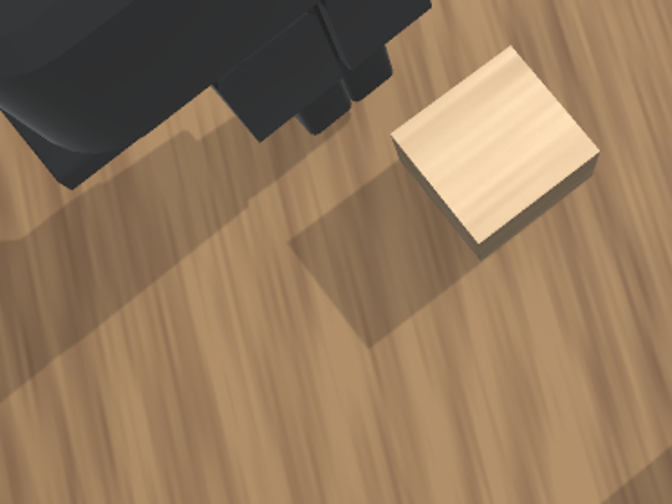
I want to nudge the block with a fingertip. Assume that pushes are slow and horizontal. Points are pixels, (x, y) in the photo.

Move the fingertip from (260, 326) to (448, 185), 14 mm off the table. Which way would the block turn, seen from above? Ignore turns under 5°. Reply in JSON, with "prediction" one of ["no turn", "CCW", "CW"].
{"prediction": "no turn"}
